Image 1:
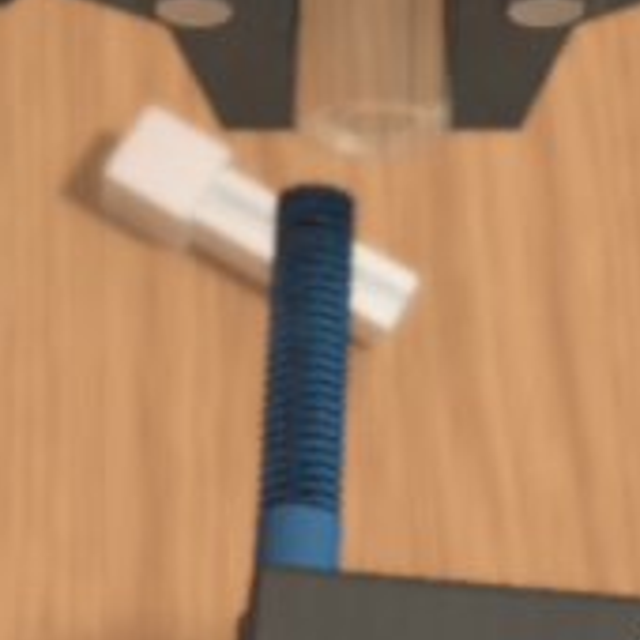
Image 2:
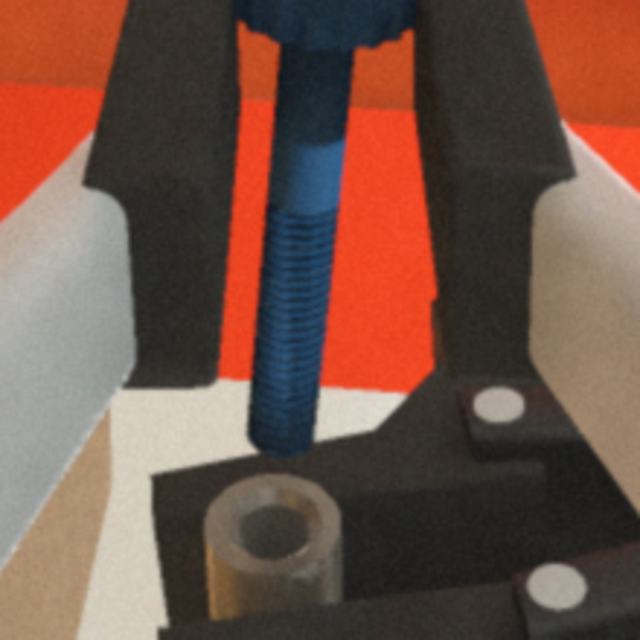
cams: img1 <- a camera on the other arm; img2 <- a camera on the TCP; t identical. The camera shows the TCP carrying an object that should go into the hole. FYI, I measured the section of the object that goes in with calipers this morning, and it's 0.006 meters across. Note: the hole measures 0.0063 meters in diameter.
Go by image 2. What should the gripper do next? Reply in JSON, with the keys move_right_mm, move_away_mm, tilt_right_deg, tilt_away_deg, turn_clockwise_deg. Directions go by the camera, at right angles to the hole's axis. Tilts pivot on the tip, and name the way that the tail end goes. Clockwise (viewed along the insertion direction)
{"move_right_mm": -0.9, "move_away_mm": -4.1, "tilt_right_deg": -6, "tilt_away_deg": -3, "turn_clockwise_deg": 0}
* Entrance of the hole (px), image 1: (371,132)
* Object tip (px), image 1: (315,199)
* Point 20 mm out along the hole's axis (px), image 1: (373,401)
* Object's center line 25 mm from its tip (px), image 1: (297,540)
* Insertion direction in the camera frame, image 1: [-0.01, -0.97, 0.25]
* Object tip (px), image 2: (280,436)
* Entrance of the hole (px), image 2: (272,522)
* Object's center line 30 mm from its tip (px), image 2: (310,122)
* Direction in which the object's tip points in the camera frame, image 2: [-0.08, 0.92, 0.38]
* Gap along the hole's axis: 5.6 mm
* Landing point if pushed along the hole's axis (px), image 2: (282,487)
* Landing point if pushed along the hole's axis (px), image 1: (316,126)
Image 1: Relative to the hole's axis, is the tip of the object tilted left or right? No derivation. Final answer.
Right
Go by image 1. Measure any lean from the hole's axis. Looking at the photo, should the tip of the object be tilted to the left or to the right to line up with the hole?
To the left.
